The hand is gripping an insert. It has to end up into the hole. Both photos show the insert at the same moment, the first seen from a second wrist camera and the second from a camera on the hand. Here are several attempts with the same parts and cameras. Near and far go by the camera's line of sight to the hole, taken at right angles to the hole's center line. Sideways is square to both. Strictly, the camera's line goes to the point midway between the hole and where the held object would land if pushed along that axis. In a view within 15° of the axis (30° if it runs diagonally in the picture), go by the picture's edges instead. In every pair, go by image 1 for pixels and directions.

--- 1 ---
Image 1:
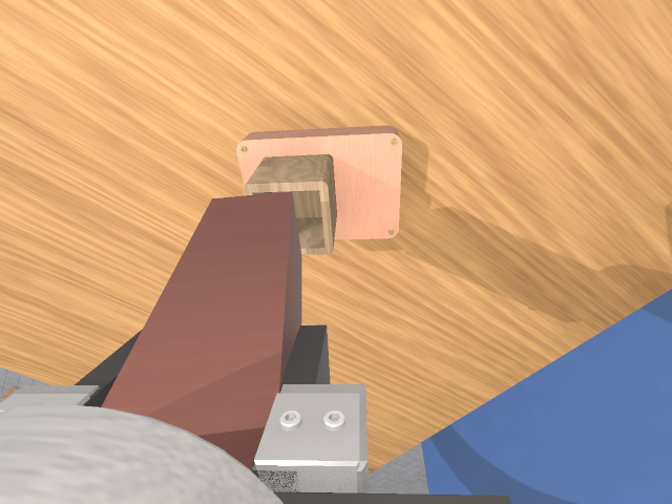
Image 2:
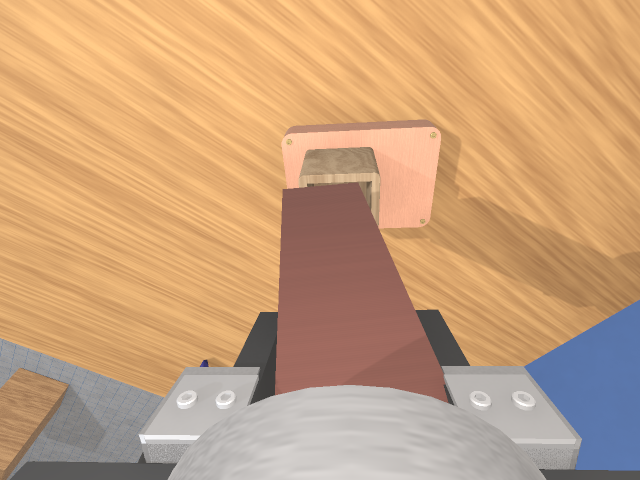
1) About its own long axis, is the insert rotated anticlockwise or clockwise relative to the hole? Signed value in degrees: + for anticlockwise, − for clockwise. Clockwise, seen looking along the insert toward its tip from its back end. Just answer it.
0
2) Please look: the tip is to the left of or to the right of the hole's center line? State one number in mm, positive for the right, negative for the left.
-13.1
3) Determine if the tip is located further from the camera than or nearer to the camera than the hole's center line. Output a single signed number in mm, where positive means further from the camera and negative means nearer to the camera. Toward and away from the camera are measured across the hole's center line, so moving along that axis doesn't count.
-6.5
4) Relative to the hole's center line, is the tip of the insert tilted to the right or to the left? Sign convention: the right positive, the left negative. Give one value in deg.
-7

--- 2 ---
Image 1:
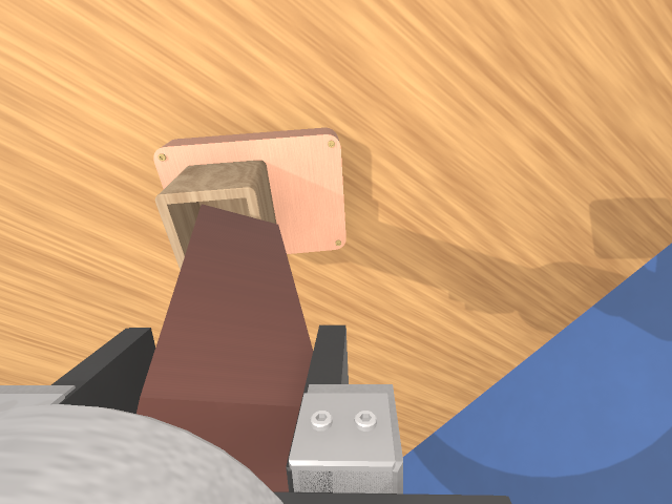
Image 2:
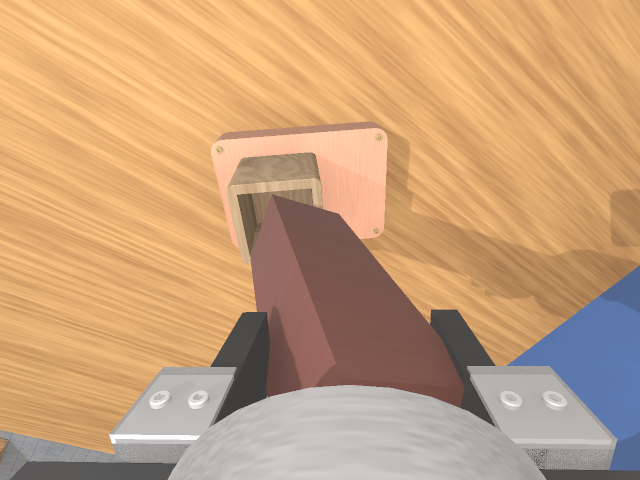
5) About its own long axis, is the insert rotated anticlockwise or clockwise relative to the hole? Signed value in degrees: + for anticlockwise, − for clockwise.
-26
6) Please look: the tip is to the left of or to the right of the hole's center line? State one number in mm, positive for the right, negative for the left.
9.3
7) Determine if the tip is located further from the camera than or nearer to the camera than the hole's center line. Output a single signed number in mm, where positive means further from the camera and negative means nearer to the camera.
0.2
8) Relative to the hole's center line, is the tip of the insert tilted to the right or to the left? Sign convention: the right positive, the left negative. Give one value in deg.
-7

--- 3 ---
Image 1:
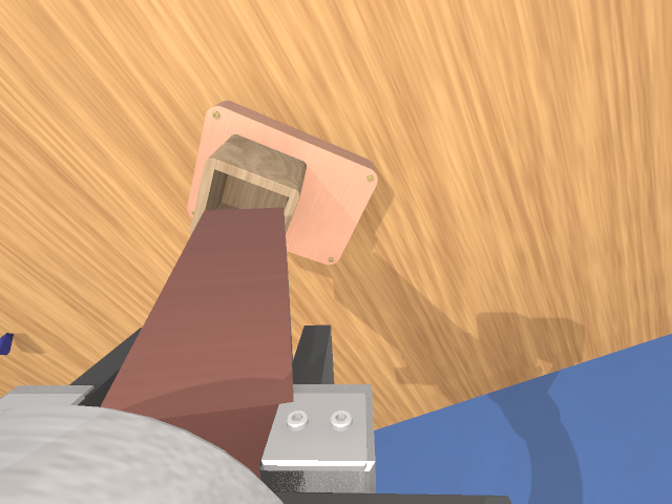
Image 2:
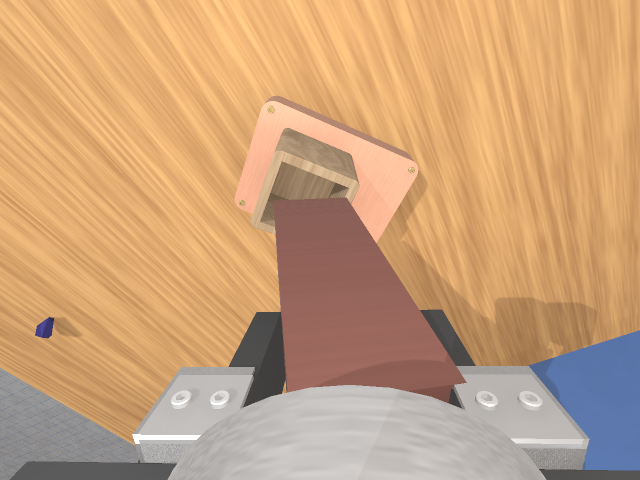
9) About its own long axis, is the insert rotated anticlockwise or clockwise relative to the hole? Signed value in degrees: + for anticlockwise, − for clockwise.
22
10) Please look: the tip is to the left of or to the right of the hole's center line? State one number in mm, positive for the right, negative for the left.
8.3
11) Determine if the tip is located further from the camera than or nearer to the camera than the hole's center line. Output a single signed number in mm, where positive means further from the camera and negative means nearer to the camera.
6.4
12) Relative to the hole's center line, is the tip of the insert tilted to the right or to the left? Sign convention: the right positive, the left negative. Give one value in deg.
-5
